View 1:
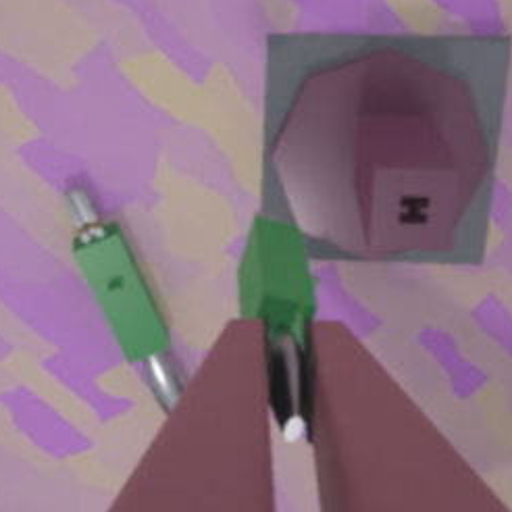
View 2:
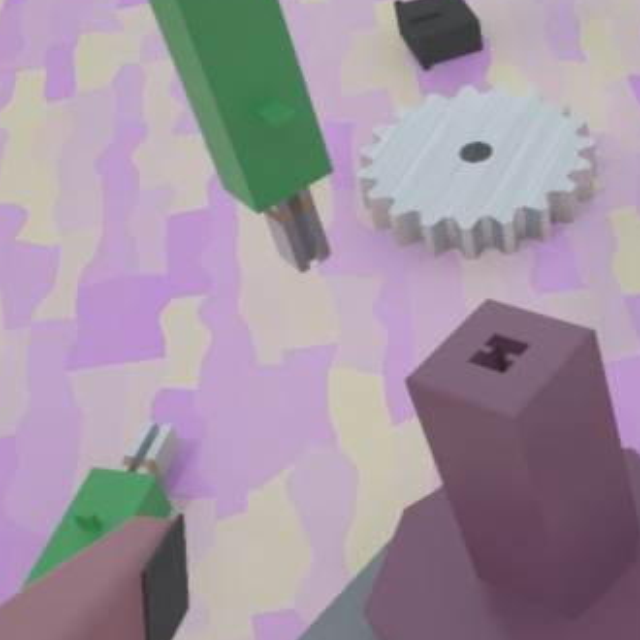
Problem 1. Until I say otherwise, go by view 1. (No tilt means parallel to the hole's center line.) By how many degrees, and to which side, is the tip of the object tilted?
3.1° to the left
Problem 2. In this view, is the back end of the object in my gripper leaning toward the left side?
No
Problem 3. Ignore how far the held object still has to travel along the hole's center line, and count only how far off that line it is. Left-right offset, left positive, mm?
31 mm
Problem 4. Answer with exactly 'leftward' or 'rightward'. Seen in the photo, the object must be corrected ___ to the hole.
rightward
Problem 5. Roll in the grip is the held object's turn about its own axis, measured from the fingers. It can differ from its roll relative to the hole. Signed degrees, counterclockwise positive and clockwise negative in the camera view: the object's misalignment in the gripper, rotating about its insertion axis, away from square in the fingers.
-14.4°
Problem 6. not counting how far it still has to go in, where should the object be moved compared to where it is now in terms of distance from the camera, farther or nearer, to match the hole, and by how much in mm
farther, 6 mm
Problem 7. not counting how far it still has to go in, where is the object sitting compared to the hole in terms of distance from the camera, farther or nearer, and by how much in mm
nearer, 6 mm
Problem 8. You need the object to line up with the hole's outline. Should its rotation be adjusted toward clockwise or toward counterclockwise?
It should be adjusted toward counterclockwise.
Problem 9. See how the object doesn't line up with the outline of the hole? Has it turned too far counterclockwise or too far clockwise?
clockwise
